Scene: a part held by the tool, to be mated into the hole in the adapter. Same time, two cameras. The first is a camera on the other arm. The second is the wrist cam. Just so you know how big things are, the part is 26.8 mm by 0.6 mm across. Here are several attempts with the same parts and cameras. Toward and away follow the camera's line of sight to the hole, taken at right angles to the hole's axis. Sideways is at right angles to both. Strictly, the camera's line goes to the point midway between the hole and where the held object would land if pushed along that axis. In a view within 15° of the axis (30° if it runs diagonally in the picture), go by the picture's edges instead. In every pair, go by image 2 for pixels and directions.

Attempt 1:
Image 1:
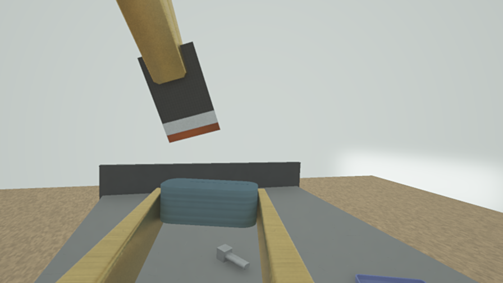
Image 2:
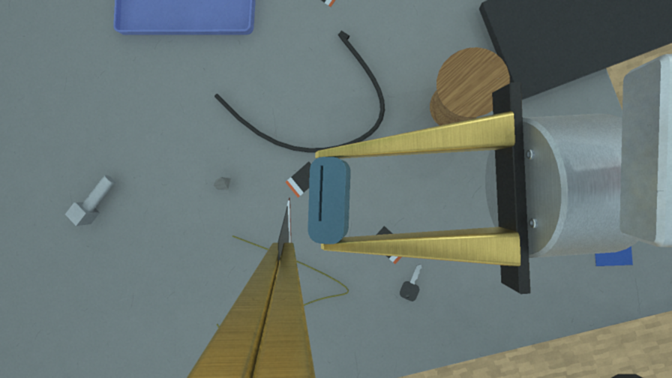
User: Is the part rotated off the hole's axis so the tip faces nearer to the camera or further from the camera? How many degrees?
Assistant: further, 9 degrees
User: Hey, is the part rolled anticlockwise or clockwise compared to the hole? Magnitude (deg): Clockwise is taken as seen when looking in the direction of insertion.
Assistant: 0 degrees
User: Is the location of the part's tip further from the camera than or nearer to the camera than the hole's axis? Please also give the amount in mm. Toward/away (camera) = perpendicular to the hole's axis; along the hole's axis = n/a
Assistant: further, 11.9 mm
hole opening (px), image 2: (320, 193)
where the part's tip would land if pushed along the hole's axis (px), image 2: (303, 221)

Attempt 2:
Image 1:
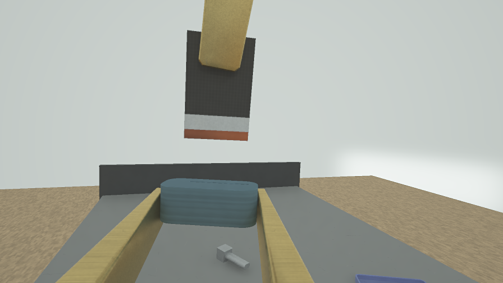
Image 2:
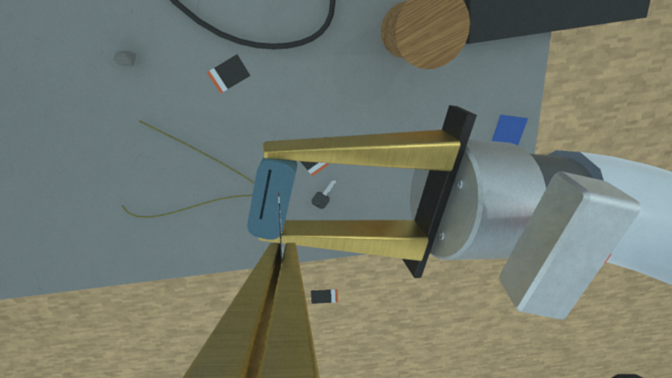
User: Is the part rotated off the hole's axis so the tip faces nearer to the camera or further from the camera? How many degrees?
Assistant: further, 4 degrees
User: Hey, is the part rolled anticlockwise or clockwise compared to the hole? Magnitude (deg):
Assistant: anticlockwise, 13 degrees
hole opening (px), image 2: (265, 195)
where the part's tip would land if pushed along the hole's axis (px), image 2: (285, 199)

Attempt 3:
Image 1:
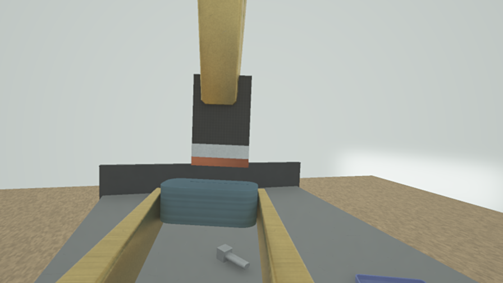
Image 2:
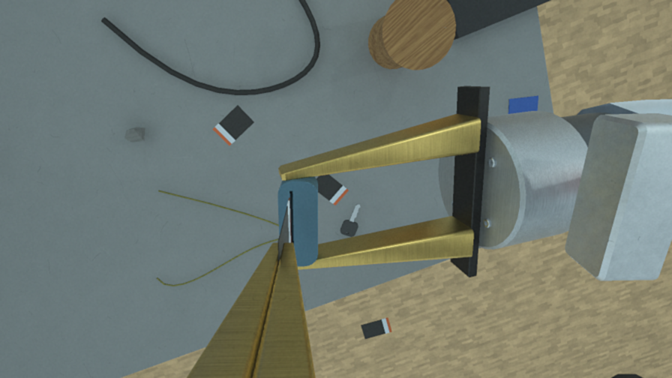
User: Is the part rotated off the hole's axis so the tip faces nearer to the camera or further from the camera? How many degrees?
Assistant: 0 degrees
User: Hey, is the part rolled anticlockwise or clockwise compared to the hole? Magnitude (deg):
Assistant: 0 degrees
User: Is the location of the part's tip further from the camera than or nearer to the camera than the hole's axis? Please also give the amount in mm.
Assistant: 0.0 mm
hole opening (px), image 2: (291, 219)
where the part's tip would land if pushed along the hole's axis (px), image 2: (291, 219)

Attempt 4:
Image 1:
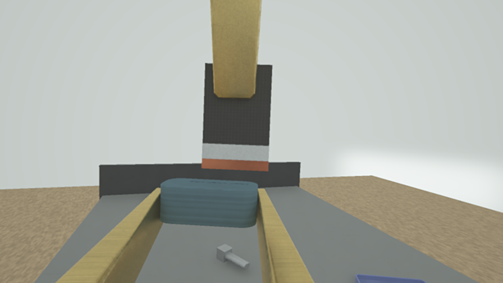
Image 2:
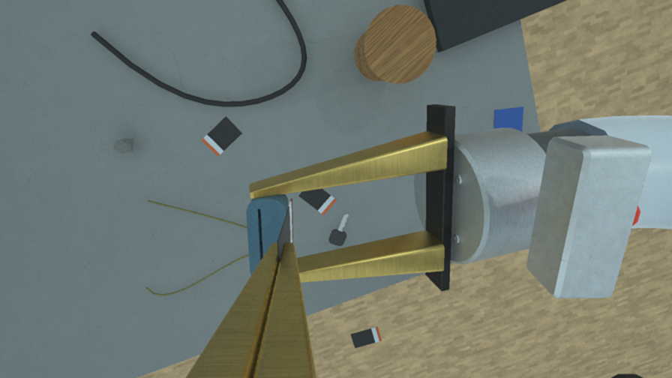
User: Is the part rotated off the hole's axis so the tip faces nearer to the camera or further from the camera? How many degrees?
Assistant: nearer, 1 degree
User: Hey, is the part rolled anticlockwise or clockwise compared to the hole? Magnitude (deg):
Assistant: 0 degrees
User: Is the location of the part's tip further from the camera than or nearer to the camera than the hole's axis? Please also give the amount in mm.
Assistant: nearer, 13.1 mm
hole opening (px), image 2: (260, 236)
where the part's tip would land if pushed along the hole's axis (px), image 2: (293, 219)

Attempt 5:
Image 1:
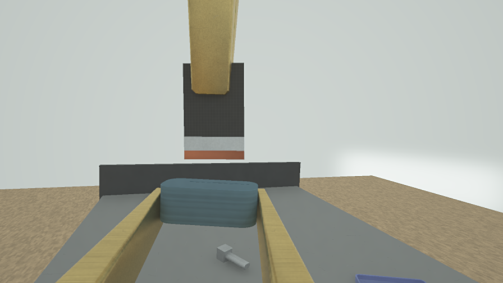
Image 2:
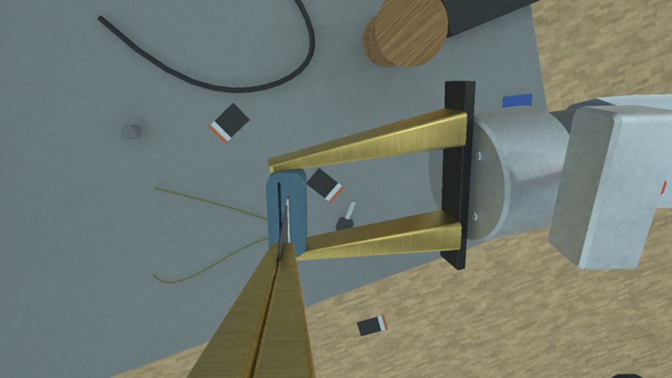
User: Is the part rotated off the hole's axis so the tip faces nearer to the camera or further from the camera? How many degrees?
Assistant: nearer, 2 degrees
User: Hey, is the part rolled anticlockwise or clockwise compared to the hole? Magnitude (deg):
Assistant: 0 degrees
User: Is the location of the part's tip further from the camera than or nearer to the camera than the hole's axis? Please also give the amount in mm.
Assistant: further, 0.2 mm
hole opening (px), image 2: (279, 211)
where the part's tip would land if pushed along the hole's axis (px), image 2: (291, 214)

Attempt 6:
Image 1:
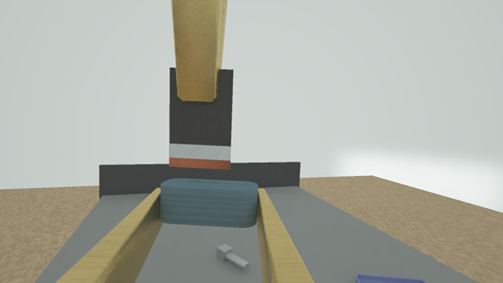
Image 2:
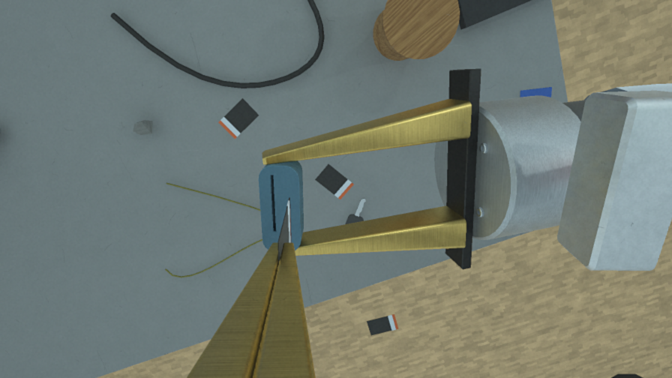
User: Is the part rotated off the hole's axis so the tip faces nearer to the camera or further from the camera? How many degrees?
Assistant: further, 1 degree
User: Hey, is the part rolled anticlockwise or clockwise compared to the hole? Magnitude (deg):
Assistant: clockwise, 1 degree
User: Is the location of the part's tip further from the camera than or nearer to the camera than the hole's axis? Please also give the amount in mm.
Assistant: further, 3.3 mm
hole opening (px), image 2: (273, 204)
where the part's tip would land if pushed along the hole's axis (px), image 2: (292, 219)
